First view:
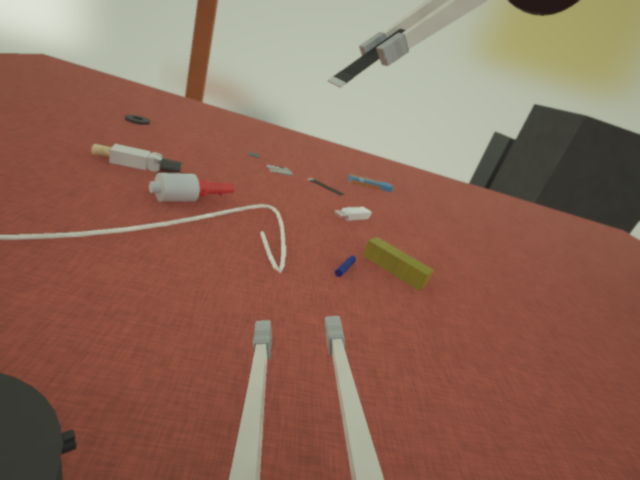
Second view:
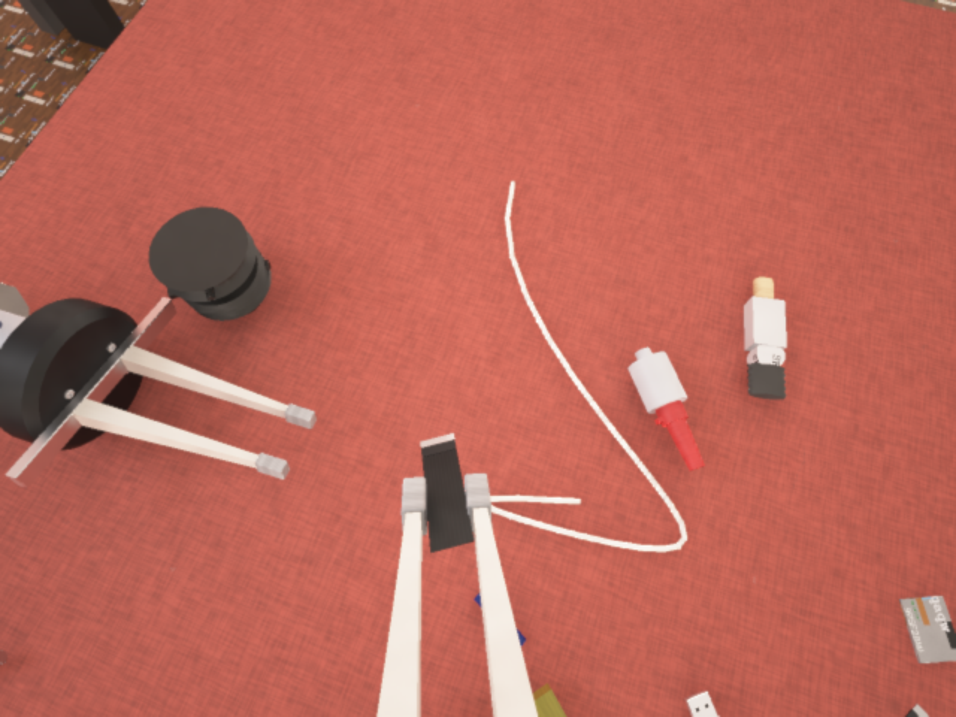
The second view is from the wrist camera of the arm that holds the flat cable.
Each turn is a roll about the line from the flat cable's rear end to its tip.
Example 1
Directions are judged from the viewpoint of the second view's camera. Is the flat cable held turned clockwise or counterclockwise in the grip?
Counterclockwise

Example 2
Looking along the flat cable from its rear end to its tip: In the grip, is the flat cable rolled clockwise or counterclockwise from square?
Counterclockwise
